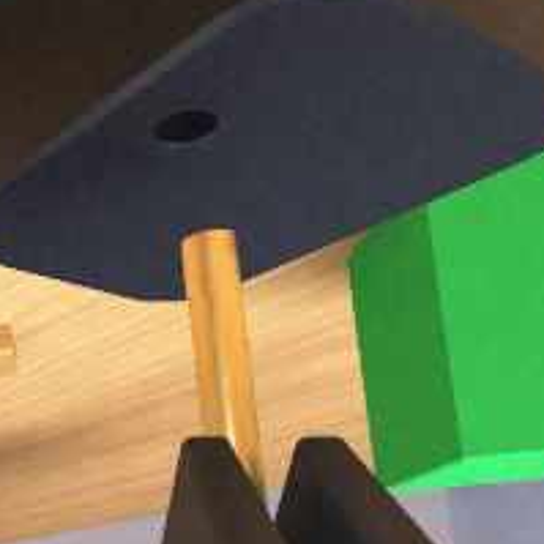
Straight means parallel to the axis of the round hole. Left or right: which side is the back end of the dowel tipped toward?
Right
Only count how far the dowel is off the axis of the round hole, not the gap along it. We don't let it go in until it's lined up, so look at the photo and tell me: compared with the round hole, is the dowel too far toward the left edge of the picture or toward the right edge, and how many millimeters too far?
Toward the right edge, 1.7 mm
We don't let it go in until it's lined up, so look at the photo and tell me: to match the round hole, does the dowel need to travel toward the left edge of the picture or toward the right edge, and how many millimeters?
Toward the left edge, 1.7 mm
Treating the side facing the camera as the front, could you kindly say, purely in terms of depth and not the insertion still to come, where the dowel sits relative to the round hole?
Behind it
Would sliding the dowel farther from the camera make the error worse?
Yes
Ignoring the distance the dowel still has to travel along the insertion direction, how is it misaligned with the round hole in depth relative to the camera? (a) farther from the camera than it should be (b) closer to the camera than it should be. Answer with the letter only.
a
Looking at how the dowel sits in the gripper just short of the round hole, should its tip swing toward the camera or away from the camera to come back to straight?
Its tip should swing 6° away from the camera.
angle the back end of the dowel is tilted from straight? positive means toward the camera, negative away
-6°
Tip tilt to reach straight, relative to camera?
6° away from the camera.
